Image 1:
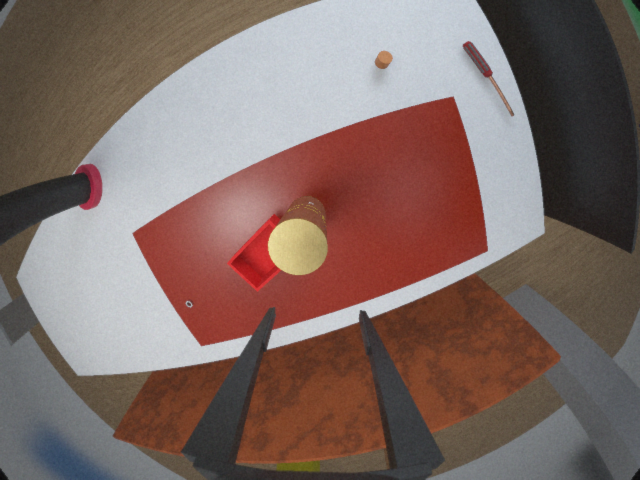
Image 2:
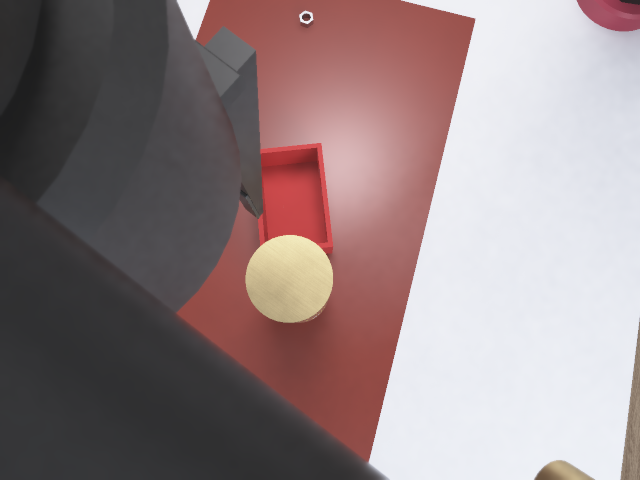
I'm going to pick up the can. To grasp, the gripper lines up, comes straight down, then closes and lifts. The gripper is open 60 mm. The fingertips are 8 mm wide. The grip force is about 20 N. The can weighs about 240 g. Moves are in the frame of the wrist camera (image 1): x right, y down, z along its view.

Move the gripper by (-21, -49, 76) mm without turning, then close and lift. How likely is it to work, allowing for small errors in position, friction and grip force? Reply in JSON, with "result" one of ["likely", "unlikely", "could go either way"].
{"result": "could go either way"}

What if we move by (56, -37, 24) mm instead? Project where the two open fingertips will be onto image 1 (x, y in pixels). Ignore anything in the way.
(350, 257) and (420, 259)

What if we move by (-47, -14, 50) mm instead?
(236, 280) and (299, 283)

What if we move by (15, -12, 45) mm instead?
(301, 284) and (368, 285)

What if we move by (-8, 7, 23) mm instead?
(271, 311) and (344, 313)

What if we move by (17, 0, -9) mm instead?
(297, 315) and (384, 316)

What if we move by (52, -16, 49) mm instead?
(342, 279) and (405, 279)

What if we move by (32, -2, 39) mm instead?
(320, 297) and (387, 298)

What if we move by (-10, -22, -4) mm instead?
(259, 282) and (346, 285)
